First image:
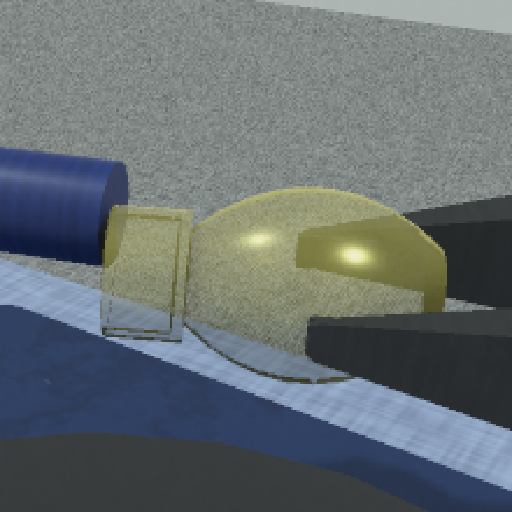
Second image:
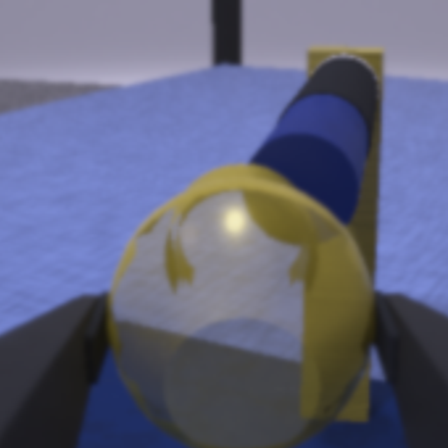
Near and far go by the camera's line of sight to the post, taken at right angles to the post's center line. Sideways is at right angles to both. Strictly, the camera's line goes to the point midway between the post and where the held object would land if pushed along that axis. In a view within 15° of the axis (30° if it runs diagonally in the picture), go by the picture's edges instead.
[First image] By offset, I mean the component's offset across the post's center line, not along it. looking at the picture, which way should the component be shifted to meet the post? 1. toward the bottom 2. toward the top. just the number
2

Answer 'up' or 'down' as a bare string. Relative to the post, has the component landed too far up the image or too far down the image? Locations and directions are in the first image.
down

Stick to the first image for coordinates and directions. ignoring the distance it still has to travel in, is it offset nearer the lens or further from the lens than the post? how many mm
nearer the lens, 6.2 mm

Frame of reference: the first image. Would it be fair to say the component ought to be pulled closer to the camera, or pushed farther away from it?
pushed

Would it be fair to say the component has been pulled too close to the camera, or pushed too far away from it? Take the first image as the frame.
pulled

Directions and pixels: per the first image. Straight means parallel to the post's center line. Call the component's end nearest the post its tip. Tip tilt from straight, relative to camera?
9° toward the camera.

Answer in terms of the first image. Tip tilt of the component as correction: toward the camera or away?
As correction, the tip should be tilted 9° away from the camera.

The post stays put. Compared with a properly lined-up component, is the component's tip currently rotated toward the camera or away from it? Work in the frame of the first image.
The tip is rotated 9° toward the camera.

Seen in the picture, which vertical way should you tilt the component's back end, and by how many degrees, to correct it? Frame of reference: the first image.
Down, 4°
